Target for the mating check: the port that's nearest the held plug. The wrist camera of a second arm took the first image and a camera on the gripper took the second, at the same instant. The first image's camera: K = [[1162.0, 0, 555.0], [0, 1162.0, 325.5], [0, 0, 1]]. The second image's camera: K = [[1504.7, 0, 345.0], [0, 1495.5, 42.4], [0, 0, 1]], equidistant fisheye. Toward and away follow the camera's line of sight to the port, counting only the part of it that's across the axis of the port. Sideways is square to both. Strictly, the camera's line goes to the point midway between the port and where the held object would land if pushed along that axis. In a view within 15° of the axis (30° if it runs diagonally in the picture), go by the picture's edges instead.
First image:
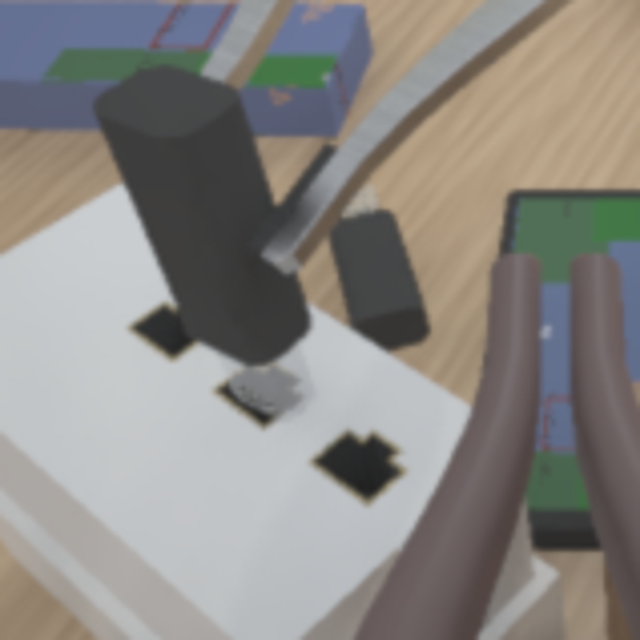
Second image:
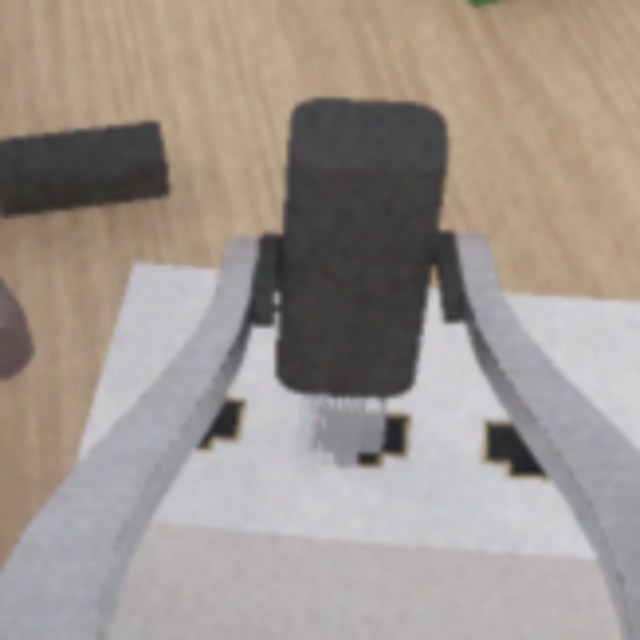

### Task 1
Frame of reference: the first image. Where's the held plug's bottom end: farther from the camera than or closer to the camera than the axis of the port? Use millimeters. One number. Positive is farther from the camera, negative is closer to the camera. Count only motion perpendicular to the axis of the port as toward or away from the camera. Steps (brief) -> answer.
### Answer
The first image: tip at x=276, y=397, port at x=257, y=394
The second image: tip at x=337, y=434, port at x=362, y=431
Let g be the gap along the axis, d the offset away from the first image's camera, and s the offset to the right in the first image
s ≈ 2.6 mm
In the first image it looks -1.4 mm out along the axis: 0.7 g + 0.71 d - 0.01 s = -1.4
In the second image it looks -0.5 mm out along the axis: 0.64 g - 0.38 d - 0.67 s = -0.5
Solving: g = 0.5 mm, d = -2.4 mm
Answer: -2.4
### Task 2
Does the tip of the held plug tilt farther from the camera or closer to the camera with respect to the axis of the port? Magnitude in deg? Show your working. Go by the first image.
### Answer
Tip at x=276, y=397
50 mm back along its center line: x=176, y=129
If it were straight, that would be at x=187, y=137
The difference has a component of 10.6 px farther from the camera
At about 4.38 px/mm, that's 10.6 / 4.38 = 2.4 mm
Its top leans asin(2.4 / 50) = 3° that way, so its tip points closer to the camera
Answer: closer, 3°
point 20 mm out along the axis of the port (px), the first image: x=225, y=304
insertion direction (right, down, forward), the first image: [0.06, 0.70, 0.71]
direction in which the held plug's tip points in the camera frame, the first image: [0.09, 0.73, 0.68]
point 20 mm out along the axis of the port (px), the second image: x=366, y=334
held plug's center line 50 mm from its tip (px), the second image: x=366, y=163
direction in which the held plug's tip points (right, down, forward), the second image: [-0.07, 0.81, 0.58]
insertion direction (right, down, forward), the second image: [-0.02, 0.82, 0.58]
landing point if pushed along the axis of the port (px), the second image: x=337, y=436
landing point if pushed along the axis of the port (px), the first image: x=277, y=399
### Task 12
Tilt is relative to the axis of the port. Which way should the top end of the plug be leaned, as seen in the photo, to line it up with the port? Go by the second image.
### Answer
Left
